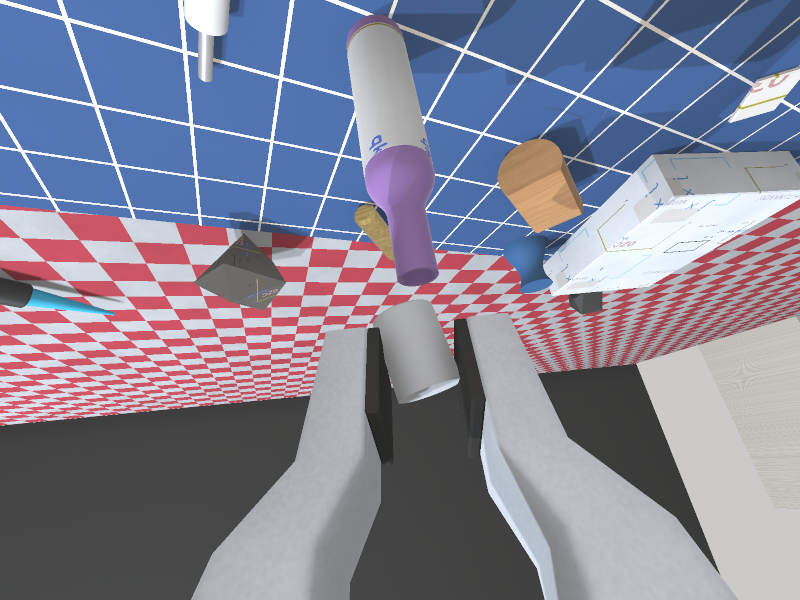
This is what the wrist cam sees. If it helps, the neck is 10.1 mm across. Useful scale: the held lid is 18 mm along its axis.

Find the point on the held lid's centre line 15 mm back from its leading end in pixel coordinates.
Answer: (425, 376)
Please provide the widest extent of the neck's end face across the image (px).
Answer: 42 px
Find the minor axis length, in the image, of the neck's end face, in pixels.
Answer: 18 px
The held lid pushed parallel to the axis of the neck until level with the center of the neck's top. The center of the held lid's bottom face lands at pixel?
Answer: (396, 280)
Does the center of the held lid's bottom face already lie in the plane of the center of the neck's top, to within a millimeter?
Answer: no
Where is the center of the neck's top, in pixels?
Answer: (418, 277)
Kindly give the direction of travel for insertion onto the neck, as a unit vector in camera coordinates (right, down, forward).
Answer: [-0.15, -0.91, 0.38]
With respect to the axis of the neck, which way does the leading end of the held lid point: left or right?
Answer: left
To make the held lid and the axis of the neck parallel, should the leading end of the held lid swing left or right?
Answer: right
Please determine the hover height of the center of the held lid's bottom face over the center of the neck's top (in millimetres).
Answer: 8.7 mm
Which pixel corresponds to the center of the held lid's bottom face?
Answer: (402, 314)
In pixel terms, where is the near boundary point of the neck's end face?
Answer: (417, 268)
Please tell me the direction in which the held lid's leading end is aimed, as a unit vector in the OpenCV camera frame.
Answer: [-0.32, -0.87, 0.38]
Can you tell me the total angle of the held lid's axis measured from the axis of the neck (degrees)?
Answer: 10°
